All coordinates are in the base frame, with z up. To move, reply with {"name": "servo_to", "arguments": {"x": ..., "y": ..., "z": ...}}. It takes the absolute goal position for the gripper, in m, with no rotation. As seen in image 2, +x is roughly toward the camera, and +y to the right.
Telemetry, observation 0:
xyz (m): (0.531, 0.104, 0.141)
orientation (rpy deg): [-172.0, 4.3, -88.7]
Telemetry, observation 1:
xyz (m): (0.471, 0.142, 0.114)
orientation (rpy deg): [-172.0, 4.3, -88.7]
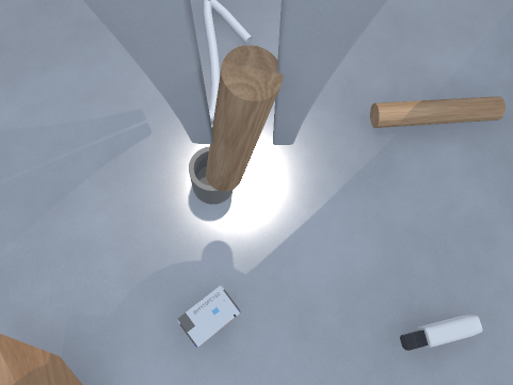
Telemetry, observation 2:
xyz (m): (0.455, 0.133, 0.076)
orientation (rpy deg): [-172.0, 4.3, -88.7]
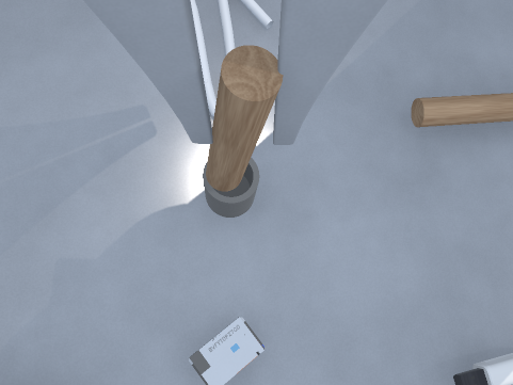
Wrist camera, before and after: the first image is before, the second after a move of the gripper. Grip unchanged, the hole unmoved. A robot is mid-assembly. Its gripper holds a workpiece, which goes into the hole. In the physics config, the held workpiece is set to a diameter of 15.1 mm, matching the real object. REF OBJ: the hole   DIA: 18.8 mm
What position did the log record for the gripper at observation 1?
(0.471, 0.142, 0.114)
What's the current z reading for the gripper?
0.076
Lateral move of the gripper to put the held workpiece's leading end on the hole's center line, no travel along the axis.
{"name": "servo_to", "arguments": {"x": 0.455, "y": 0.136, "z": 0.076}}
